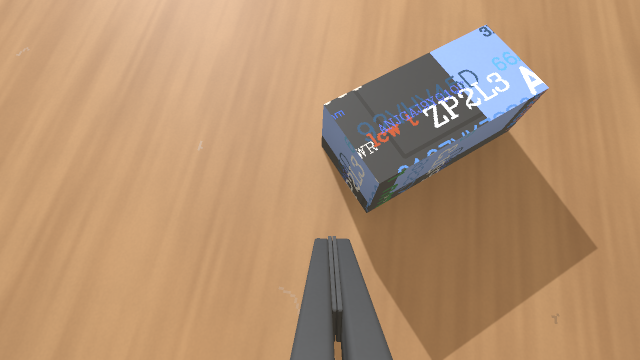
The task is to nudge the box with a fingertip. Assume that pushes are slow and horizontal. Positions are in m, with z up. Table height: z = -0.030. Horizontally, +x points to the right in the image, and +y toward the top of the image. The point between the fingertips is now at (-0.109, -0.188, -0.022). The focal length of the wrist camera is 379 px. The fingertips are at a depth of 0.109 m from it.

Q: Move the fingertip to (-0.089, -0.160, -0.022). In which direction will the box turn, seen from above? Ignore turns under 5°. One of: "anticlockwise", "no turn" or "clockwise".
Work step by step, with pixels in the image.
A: The push goes from (331, 249) to (391, 163).
In the image, it goes mostly up.
The center of mass is at (426, 119). Projected to the push's height, it's at (422, 126).
The push's line passes through the center of mass.
Pushing up, through the center of mass, slides it with almost no turn.
Answer: no turn
